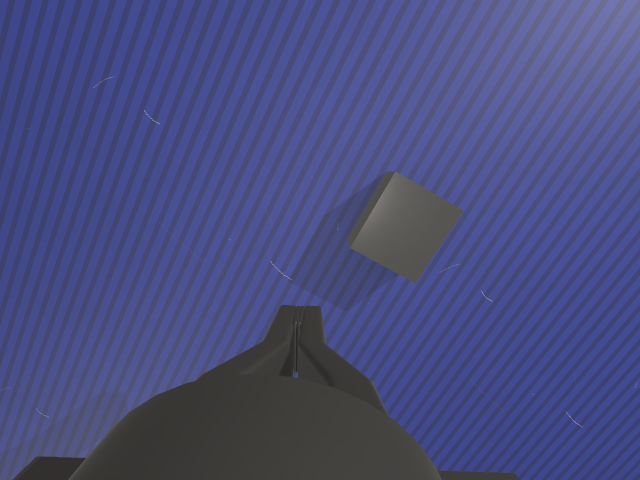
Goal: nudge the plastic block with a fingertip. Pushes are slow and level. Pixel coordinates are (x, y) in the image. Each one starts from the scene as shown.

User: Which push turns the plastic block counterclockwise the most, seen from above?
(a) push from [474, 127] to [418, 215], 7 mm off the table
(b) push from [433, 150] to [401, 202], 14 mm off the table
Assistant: (b)

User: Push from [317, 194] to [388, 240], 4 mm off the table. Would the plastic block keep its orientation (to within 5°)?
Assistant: No.

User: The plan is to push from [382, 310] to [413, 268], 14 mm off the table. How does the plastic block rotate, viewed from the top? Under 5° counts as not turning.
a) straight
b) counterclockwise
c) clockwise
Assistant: b
